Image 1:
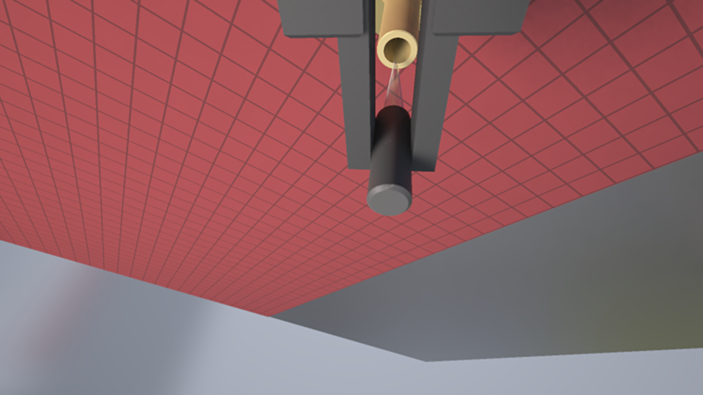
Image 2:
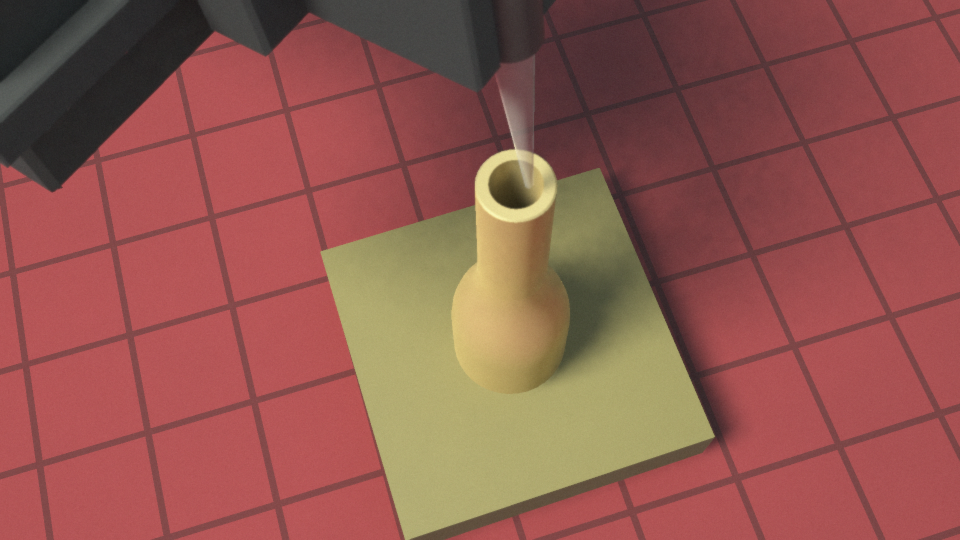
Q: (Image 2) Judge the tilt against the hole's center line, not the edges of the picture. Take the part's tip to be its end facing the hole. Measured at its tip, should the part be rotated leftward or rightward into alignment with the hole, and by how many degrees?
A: Leftward, 6°
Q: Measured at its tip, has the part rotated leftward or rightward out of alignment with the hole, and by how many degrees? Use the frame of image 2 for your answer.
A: Rightward, 6°
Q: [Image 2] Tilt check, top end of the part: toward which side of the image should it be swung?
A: Right
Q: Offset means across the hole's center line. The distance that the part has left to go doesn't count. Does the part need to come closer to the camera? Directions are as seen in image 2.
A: No.
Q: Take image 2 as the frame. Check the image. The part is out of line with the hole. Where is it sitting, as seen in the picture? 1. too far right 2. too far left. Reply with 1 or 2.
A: 1
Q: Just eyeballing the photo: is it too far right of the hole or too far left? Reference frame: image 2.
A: It's too far right.
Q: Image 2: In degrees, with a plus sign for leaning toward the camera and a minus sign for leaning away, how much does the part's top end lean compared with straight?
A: -6°
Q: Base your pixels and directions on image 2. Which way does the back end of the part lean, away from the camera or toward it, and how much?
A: Away from the camera, 6 degrees.
